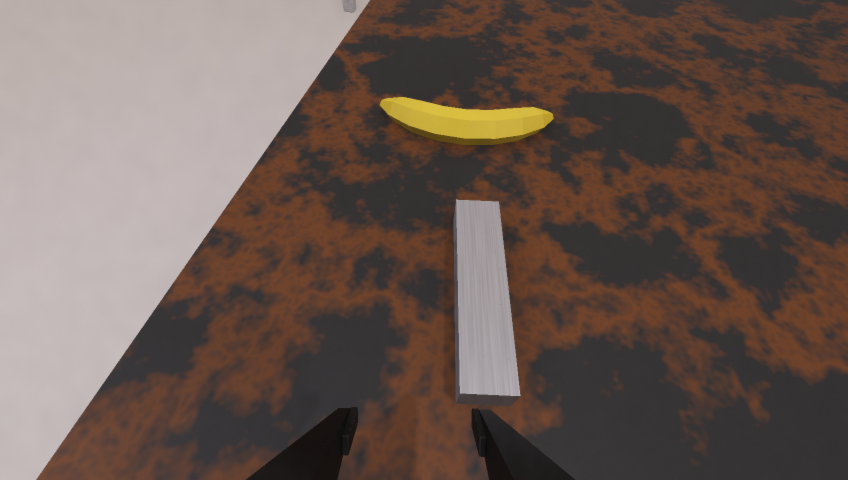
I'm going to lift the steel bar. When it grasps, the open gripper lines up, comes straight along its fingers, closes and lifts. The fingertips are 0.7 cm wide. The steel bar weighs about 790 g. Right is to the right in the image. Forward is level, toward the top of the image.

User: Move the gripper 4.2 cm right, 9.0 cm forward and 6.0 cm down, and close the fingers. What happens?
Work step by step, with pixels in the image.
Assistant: Open fingertips: (449, 281) and (513, 282)
Their height above the table: 2.1 cm
Way in: clear.
The fingers overlap it by 0.5 cm from their tips.
Width at the pads: 3.1 cm
Once gripped, the pads press on it head-on.
Weight: about 790 g
Center of mass: (480, 289)
The pads can hold that.
Answer: It's held firmly, and lifts cleanly.

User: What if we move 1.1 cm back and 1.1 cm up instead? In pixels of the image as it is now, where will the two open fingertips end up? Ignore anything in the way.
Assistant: (350, 444) and (478, 445)

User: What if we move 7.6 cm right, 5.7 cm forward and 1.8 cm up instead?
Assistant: (550, 257) and (648, 259)

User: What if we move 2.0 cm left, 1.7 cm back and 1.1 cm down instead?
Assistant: (299, 474) and (415, 475)

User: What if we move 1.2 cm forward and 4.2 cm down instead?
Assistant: (371, 406) and (458, 407)
